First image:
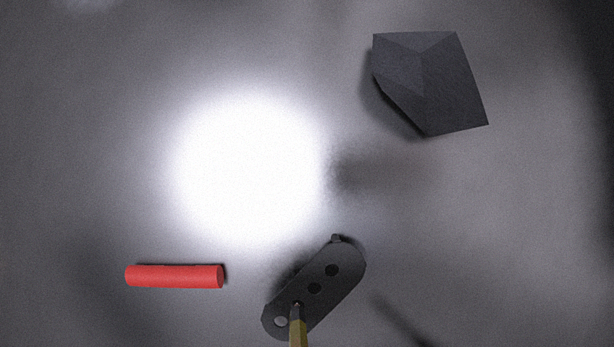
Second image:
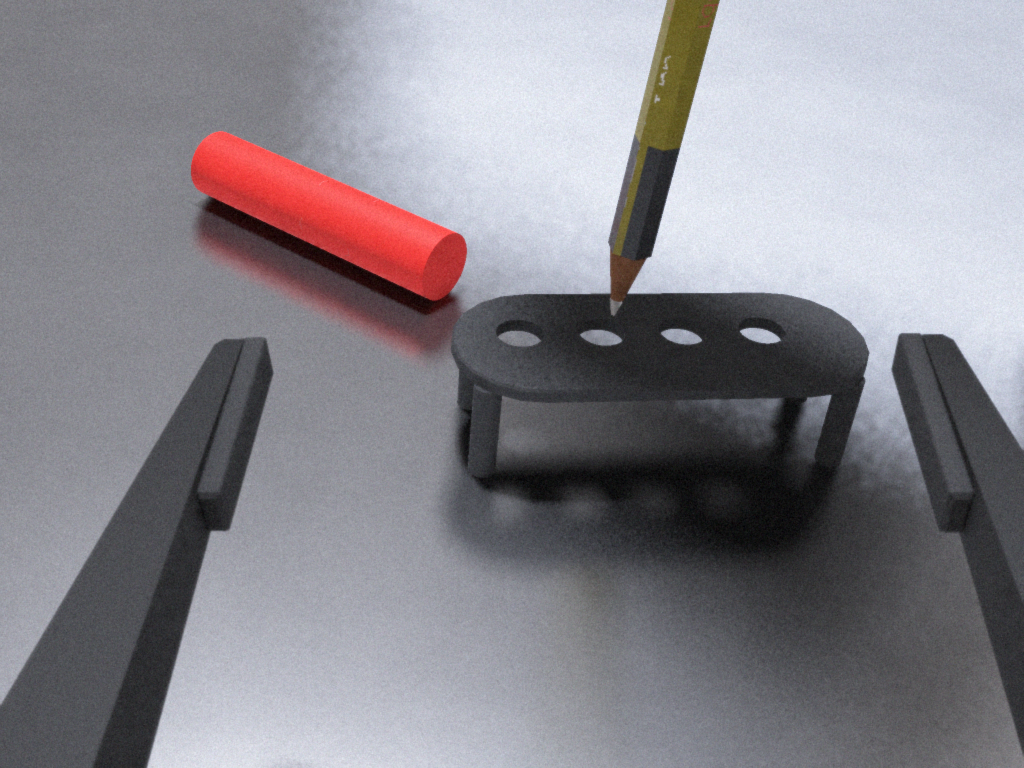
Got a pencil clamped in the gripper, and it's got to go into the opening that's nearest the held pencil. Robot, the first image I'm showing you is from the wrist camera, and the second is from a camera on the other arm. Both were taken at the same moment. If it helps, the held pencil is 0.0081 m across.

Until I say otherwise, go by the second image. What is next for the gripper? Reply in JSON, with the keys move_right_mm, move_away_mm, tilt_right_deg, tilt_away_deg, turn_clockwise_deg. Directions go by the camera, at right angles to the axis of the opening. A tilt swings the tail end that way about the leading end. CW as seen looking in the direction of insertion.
{"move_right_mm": -1.5, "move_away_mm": -2.5, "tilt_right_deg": -5, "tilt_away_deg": -4, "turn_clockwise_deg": 0}
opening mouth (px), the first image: (297, 306)
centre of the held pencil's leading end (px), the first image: (296, 303)
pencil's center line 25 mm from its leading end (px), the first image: (297, 319)
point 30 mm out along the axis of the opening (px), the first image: (295, 331)
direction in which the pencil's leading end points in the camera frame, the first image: [-0.04, 0.10, 0.99]
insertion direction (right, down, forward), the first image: [0.00, 0.00, 1.00]
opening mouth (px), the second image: (602, 332)
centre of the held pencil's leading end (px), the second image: (613, 314)
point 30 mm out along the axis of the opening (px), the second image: (623, 182)
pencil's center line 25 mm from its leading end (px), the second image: (645, 188)
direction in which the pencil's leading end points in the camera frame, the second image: [-0.17, 0.82, 0.54]
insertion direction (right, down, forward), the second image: [-0.08, 0.80, 0.59]
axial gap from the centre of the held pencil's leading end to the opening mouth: 2.5 mm
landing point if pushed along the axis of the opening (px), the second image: (611, 325)
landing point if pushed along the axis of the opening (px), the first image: (297, 301)
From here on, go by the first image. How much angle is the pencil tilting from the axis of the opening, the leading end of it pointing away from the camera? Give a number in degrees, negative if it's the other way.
6
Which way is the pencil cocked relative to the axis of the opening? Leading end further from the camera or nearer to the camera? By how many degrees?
6° further
